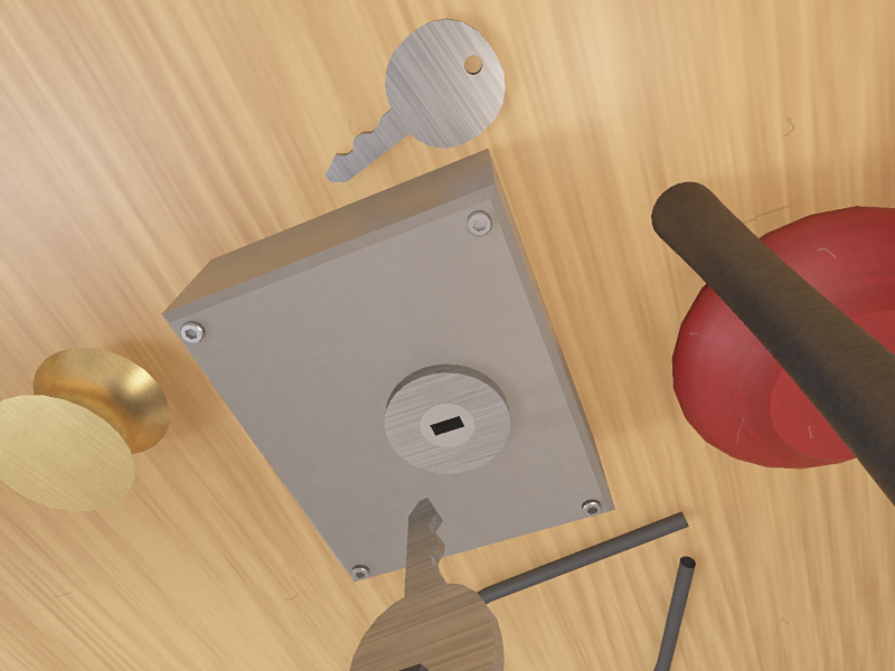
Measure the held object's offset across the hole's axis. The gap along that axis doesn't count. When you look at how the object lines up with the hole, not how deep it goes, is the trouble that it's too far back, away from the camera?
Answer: Yes
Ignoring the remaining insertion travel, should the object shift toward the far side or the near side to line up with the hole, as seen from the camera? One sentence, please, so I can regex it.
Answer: It should shift toward the near side.
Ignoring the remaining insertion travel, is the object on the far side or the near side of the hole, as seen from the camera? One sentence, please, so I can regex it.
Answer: It is on the far side.
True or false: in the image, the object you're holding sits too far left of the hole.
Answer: True
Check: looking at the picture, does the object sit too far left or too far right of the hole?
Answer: Too far left
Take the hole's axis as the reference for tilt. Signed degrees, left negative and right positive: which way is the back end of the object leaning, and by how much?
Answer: +1.6°
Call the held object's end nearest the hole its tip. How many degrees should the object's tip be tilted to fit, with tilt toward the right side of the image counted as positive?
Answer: 1.6°
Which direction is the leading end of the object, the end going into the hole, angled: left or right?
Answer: left
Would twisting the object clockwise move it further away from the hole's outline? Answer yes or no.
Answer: No
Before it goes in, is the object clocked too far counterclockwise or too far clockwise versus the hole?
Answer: counterclockwise
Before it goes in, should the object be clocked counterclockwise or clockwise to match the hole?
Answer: clockwise
